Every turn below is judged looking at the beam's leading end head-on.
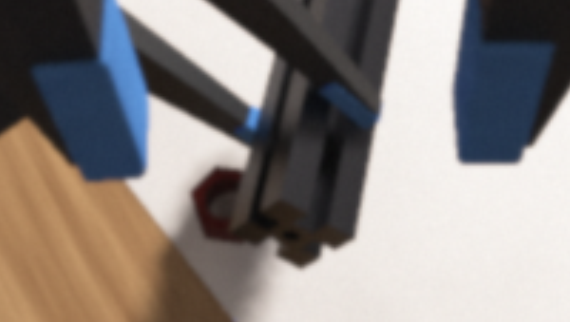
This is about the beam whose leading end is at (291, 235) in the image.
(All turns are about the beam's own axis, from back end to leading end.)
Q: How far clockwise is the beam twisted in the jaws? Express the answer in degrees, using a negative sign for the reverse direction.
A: -10.2

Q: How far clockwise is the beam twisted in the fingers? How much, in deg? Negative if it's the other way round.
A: -10.2
